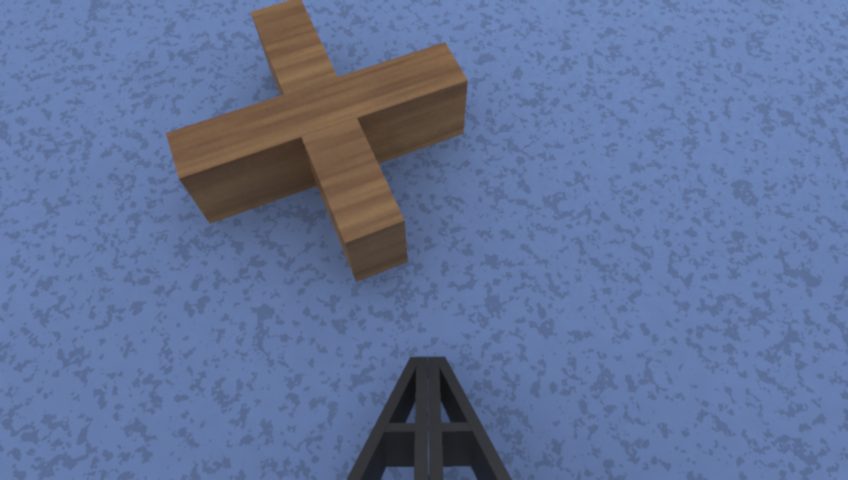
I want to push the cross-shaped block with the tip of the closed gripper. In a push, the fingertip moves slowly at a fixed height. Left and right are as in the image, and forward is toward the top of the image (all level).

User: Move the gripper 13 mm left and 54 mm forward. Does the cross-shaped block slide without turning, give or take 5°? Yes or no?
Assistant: No

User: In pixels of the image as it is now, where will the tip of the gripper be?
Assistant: [383, 192]

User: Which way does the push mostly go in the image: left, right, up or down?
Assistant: up
